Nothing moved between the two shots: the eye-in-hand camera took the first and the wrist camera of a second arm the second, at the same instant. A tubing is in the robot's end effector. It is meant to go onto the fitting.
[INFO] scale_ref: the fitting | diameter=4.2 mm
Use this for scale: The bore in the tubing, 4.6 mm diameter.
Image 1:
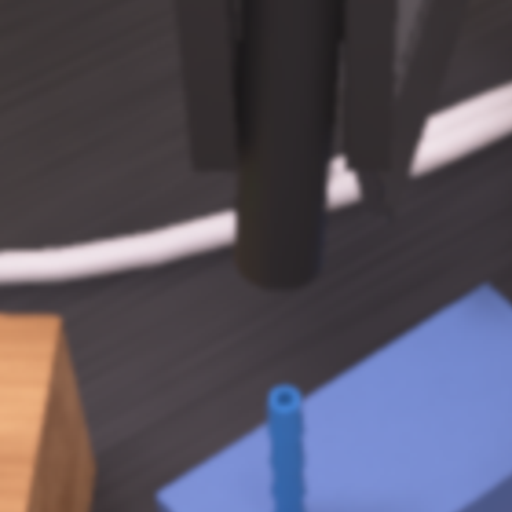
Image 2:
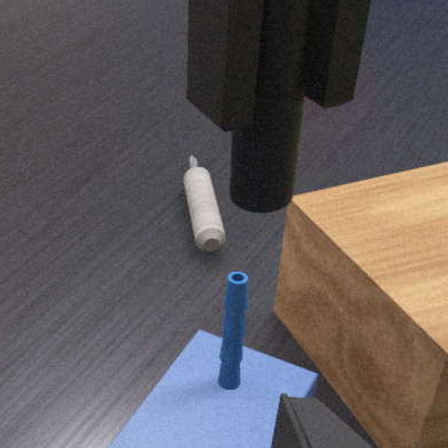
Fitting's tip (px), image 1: [284, 398]
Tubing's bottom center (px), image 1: [278, 260]
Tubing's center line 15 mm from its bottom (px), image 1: [284, 146]
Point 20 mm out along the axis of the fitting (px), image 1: [279, 279]
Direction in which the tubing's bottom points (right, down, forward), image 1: [-0.07, 0.61, 0.79]
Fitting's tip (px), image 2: [237, 277]
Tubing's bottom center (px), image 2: [260, 195]
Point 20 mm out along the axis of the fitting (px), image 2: [246, 172]
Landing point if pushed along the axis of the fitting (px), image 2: [251, 291]
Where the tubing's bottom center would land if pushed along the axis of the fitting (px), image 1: [282, 369]

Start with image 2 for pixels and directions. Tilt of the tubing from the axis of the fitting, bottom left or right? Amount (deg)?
1° right

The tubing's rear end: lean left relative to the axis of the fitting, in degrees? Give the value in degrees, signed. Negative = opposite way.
1

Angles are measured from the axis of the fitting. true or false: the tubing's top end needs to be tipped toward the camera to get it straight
false

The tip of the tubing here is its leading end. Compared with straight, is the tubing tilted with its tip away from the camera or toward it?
It's tilted with its tip away from the camera.

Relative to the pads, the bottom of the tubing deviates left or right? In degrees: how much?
4° right

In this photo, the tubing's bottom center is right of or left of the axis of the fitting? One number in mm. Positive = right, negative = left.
2.3

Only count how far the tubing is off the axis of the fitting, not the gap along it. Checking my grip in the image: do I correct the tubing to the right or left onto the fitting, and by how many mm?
Left, 2.3 mm

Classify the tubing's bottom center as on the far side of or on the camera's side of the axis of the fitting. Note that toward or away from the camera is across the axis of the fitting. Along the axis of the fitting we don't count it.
Camera's side

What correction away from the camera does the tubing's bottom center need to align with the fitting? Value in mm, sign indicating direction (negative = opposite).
3.2

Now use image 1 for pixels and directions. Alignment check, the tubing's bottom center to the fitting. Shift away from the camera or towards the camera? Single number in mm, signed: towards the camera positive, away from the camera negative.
4.0

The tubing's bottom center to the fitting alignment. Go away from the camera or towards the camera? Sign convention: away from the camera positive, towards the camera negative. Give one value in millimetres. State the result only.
-4.0
